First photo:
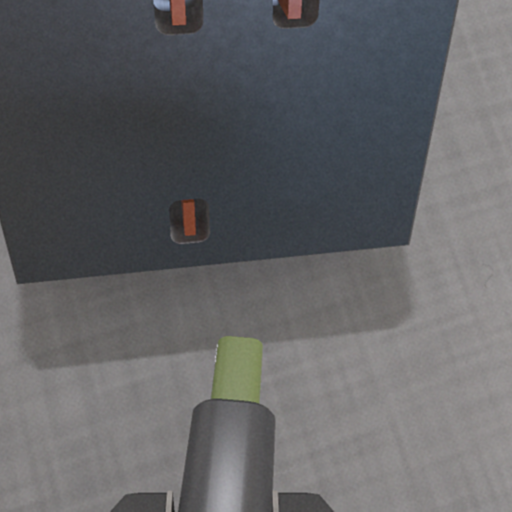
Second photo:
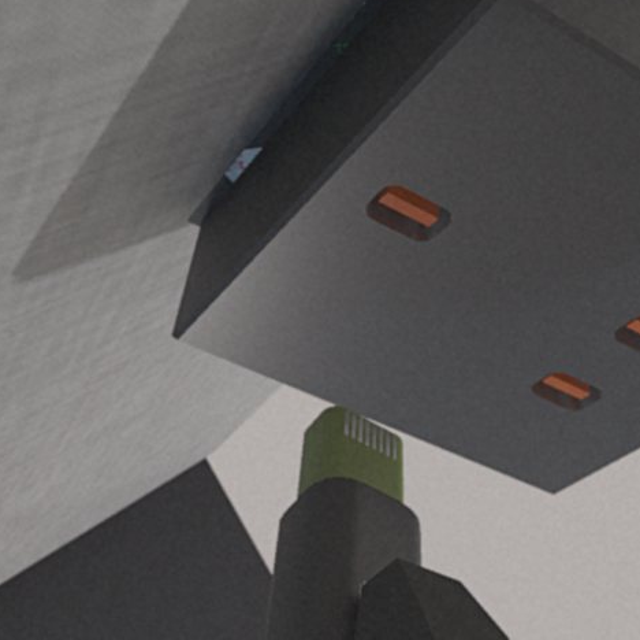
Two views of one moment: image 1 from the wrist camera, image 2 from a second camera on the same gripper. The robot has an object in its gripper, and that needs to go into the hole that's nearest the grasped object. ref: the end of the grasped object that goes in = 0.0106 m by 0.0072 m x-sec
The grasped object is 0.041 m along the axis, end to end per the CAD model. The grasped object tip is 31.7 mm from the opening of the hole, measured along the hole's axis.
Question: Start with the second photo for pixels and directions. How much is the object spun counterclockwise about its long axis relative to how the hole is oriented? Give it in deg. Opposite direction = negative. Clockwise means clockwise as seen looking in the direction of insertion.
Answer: 0

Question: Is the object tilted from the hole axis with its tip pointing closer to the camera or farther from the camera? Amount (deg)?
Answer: Farther, 14 degrees

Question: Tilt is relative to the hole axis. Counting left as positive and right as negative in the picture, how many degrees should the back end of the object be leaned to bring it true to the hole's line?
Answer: 2°

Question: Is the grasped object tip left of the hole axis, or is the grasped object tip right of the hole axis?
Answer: Left

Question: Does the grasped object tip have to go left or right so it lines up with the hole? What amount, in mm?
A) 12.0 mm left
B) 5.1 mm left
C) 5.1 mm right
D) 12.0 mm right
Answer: C

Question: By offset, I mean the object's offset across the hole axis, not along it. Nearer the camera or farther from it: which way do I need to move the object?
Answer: Nearer the camera.
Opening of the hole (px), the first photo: (189, 221)
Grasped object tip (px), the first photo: (240, 355)
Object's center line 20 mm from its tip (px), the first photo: (228, 483)
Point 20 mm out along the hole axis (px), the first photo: (199, 294)
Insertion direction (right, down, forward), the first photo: [-0.14, -0.55, 0.82]
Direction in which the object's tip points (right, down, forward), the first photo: [0.09, -0.63, 0.77]
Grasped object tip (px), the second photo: (353, 438)
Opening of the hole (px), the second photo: (408, 214)
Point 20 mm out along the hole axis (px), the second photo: (403, 338)
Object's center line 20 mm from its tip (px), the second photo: (345, 602)
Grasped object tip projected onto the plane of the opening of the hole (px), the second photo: (370, 227)
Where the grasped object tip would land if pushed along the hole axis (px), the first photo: (217, 229)

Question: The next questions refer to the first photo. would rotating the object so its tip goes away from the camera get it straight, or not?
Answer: yes

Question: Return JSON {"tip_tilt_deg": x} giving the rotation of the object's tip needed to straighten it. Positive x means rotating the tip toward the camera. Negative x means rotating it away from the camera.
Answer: {"tip_tilt_deg": -5}
